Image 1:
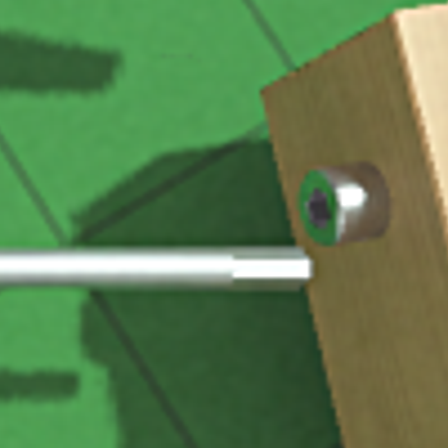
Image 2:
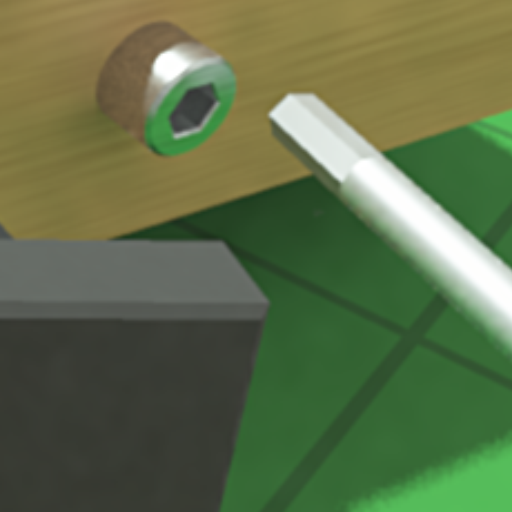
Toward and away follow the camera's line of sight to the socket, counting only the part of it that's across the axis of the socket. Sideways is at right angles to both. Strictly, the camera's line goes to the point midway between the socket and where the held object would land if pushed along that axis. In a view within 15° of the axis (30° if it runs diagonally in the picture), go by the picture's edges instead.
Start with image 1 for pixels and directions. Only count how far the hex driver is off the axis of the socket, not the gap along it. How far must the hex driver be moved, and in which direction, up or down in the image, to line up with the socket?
7 mm up
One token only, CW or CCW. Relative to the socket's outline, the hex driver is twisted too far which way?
CW
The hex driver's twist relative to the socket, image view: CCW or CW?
CW
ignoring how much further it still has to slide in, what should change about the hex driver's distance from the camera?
make it farther
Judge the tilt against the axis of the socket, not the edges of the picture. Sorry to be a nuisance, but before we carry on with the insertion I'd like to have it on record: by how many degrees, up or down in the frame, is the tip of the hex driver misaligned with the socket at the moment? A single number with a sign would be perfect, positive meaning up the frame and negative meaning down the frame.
-9°
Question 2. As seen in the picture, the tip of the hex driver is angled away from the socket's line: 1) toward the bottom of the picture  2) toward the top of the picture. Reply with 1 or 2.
1
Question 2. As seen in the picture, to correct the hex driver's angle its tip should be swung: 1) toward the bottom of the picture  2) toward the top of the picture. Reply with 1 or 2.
2
